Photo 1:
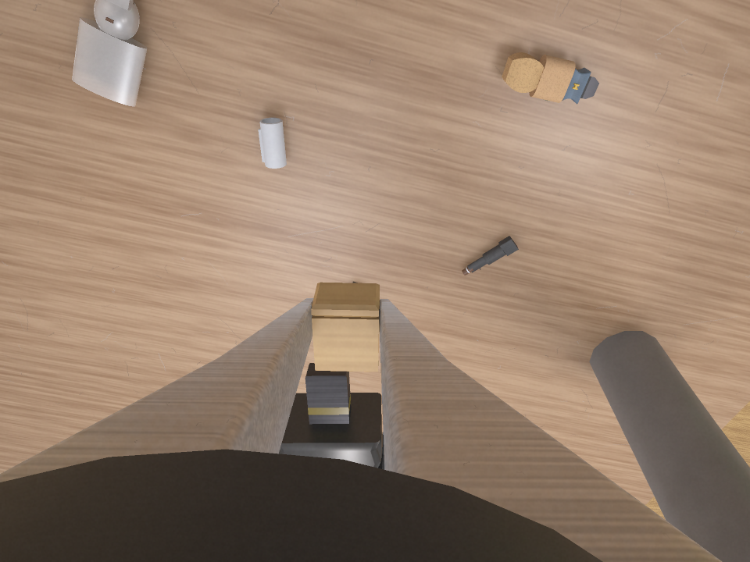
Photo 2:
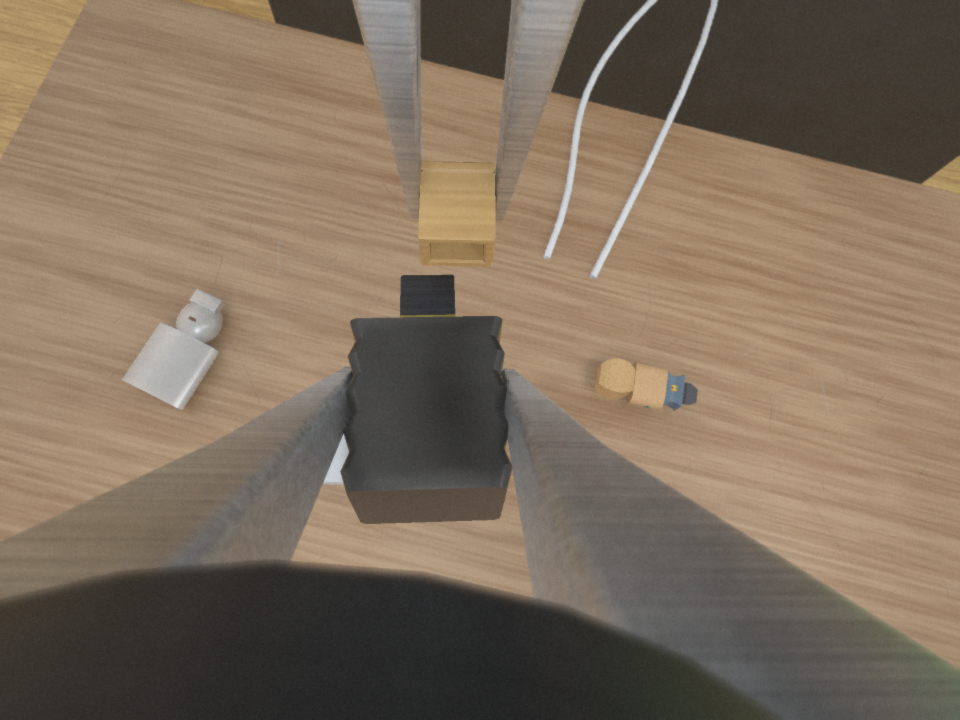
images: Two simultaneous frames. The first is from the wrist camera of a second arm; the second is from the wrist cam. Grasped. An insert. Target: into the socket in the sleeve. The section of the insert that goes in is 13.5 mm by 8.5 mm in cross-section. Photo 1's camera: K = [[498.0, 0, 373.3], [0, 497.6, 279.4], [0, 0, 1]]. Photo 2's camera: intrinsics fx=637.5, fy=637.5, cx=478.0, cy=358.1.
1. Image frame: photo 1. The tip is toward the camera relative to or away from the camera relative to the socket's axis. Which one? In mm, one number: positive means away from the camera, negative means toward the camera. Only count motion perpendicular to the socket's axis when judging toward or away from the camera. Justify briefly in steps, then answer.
Photo 1: tip at (327, 369), socket at (348, 357)
Photo 2: tip at (428, 284), socket at (456, 253)
Let g be the gap along the axis, d the offset away from photo 1's camera, and s the offset to the right in photo 1
s ≈ -6.9 mm
In photo 1 it looks 3.7 mm out along the axis: 0.77 g - 0.63 d - 0.02 s = 3.7
In photo 2 it looks 8.0 mm out along the axis: 0.87 g + 0.49 d + 0.05 s = 8.0
Solving: g = 7.6 mm, d = 3.6 mm
=> 3.6
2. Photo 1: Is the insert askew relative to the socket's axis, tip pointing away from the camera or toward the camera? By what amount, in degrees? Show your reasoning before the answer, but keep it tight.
Tip at (327, 369)
30 mm back along its center line: (332, 442)
If it were straight, that would be at (330, 433)
The difference has a component of 9.9 px toward the camera
At about 2.17 px/mm, that's 9.9 / 2.17 = 4.6 mm
Its rear end leans asin(4.6 / 30) = 9° that way, so its tip points away from the camera
=> Away, 9°
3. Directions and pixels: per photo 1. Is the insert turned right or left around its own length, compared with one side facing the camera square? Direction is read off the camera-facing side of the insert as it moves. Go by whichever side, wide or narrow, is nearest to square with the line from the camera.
Left
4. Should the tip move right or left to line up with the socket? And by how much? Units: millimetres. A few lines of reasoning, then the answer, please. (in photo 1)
Tip at (327, 369), socket at (348, 357)
Gap along the axis ≈ 7.6 mm
Pushed straight in, it lands at (326, 351)
Its miss has a component of 21.7 px left
Scale that way ≈ 3.13 px/mm
Offset = 21.7 / 3.13 = 6.9 mm
=> Right, 6.9 mm
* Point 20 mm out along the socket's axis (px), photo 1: (349, 403)
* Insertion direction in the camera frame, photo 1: [0.01, -0.86, -0.51]
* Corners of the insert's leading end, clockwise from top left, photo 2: (402, 275), (452, 274), (452, 292), (404, 293)
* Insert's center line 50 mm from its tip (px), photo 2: (428, 469)
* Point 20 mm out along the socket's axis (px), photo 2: (455, 324)
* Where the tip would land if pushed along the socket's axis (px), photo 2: (428, 258)
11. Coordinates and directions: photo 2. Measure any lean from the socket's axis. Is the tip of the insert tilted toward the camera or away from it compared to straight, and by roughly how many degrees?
Away from the camera, 9°
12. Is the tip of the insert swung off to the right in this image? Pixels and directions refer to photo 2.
No.
